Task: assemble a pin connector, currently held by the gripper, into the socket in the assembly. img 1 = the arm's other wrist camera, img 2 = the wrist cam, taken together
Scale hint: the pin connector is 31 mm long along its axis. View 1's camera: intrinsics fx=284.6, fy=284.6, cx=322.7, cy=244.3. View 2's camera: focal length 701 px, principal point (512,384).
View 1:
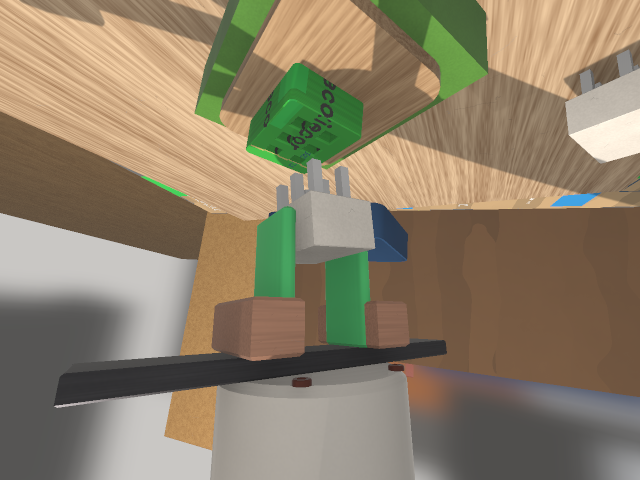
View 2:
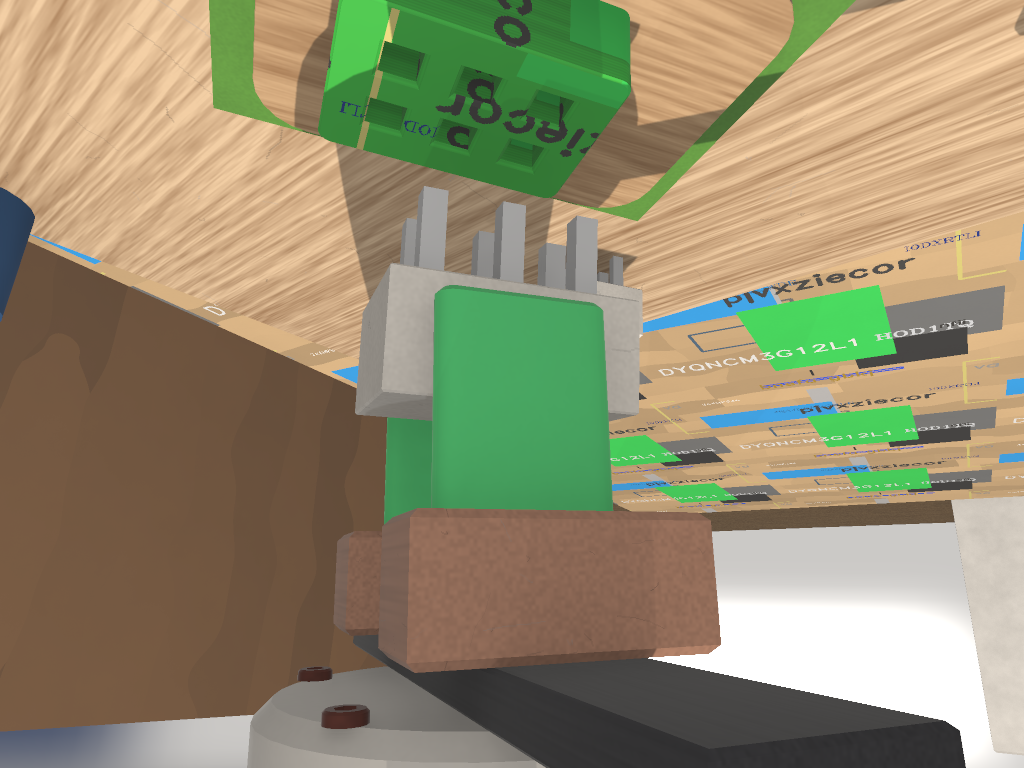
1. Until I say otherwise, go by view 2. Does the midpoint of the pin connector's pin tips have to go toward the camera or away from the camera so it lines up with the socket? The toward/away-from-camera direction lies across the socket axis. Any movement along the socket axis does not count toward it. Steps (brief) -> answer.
View 2: leading end at (497,222), socket at (466,114)
View 1: leading end at (309,178), socket at (299,145)
Let g be the gap along the axis, d the offset away from view 2's camera, and s the offset to the right in view 2
s ≈ 6.3 mm
In view 2 it looks 15.4 mm out along the axis: 0.76 g + 0.65 d - 0.02 s = 15.4
In view 1 it looks 5.7 mm across the axis (right is positive): 0.98 d + 0.19 s = 5.7
Solving: g = 16.5 mm, d = 4.6 mm
Final answer: toward
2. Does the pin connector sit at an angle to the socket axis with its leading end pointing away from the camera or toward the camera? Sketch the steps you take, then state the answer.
If it were straight, the pin connector would be seen about 57° from end-on
It's seen about 67° from end-on
Its tail end leans 67 - 57 = 10° away from the camera, so its leading end points toward the camera
Final answer: toward
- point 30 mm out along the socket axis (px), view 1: (290,212)
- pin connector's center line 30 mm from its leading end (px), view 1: (315,254)
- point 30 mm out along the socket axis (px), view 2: (451,279)
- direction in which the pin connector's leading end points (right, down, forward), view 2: [0.04, -0.98, 0.18]
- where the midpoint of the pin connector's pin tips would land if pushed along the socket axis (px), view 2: (503,137)
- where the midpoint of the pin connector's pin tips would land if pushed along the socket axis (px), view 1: (314,140)
